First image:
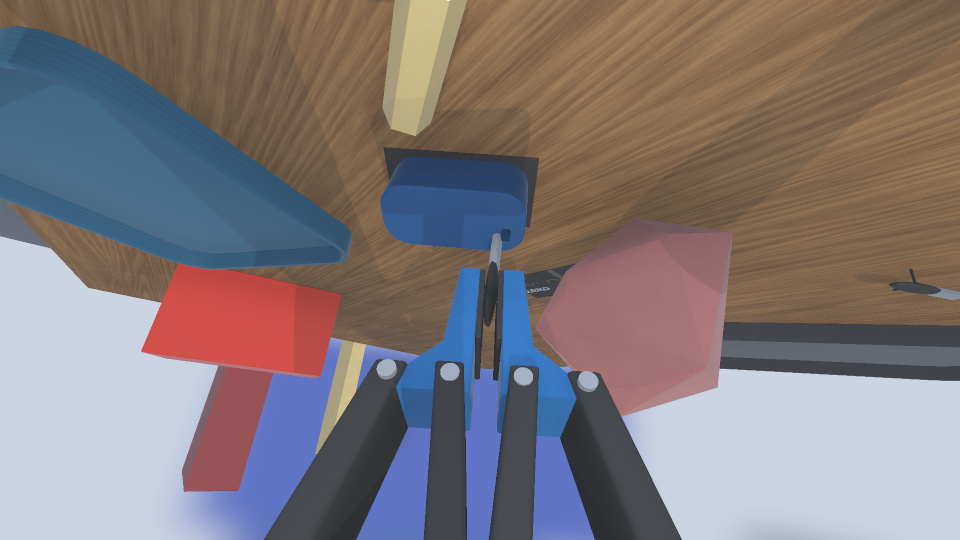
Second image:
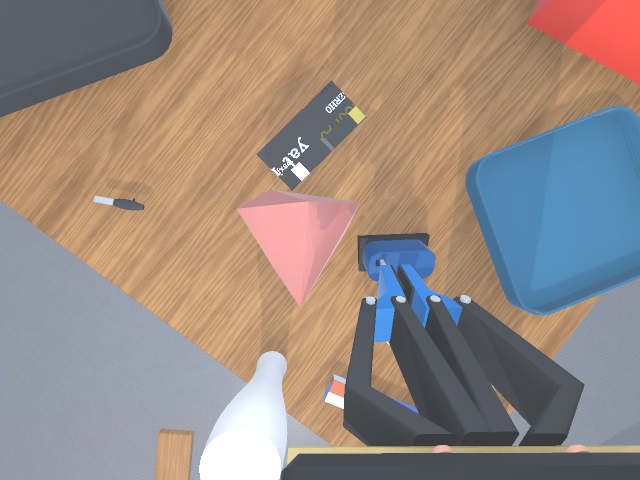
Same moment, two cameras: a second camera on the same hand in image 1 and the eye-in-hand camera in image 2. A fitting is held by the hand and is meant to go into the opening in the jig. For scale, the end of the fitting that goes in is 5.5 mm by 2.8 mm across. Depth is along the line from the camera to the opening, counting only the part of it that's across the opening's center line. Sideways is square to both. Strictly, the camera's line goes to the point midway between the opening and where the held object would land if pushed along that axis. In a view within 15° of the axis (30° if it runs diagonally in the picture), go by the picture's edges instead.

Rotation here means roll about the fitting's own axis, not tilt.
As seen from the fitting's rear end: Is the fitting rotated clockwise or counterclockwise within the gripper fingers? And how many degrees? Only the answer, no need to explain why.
Counterclockwise, 14°
